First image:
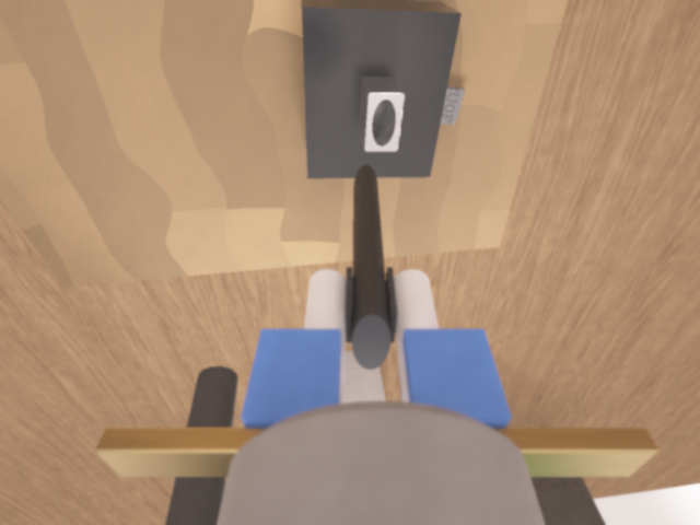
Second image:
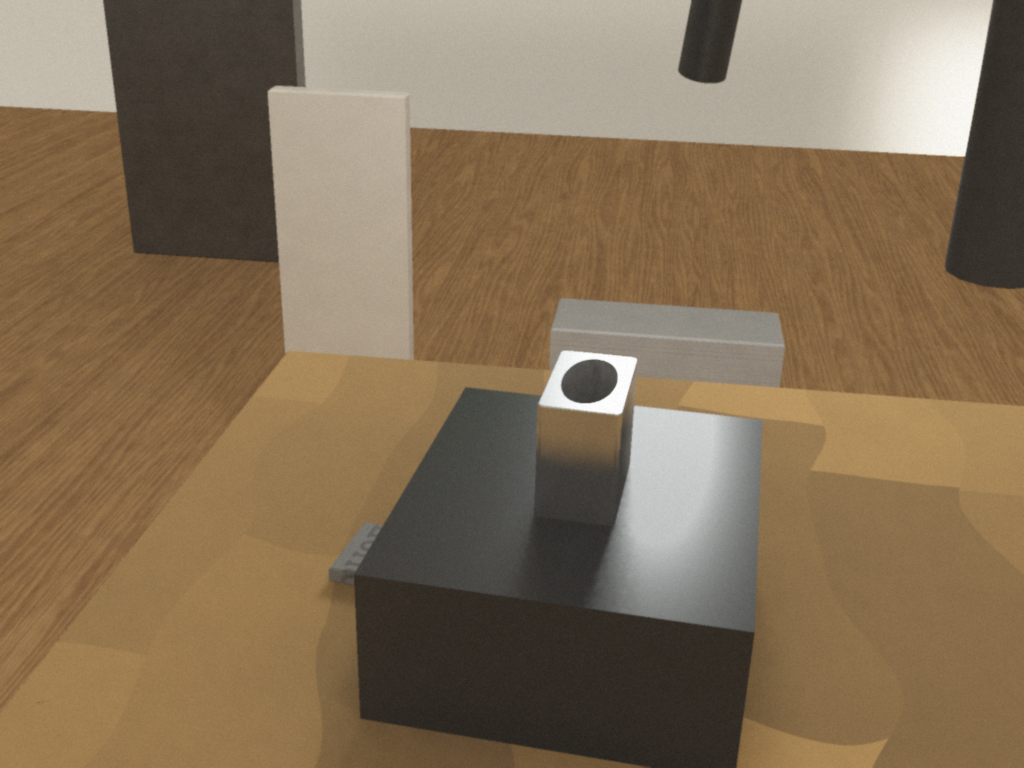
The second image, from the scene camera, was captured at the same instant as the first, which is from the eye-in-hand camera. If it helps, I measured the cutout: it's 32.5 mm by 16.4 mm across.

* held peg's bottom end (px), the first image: (365, 190)
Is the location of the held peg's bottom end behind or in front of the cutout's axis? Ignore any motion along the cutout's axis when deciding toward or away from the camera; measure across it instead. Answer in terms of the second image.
in front
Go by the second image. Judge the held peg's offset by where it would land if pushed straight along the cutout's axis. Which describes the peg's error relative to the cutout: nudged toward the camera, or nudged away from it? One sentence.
It's nudged toward the camera.
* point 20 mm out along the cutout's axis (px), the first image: (389, 135)
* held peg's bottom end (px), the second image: (702, 73)
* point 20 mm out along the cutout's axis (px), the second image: (593, 316)
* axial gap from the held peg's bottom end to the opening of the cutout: 89.6 mm
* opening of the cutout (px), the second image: (589, 380)
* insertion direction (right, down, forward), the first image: [-0.11, -0.65, 0.75]
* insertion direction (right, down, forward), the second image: [-0.02, 0.91, 0.42]
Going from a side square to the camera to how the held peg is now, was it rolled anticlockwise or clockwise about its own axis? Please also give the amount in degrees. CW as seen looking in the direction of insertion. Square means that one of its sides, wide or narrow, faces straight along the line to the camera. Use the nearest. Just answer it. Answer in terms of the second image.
1° anticlockwise
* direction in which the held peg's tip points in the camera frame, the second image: [-0.13, 0.89, 0.43]
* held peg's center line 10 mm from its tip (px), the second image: (710, 32)
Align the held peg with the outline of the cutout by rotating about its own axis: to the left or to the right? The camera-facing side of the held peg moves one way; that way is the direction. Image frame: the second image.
left
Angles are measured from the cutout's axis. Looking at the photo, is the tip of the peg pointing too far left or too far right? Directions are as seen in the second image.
It's pointing too far left.
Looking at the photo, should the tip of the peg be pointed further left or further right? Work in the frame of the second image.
It should be pointed further right.
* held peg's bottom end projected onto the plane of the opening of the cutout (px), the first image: (348, 121)
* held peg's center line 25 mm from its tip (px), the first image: (366, 219)
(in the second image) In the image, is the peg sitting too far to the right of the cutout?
Yes
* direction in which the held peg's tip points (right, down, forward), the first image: [0.00, -0.66, 0.75]
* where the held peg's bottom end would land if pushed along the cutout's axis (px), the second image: (673, 391)
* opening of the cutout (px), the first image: (383, 123)
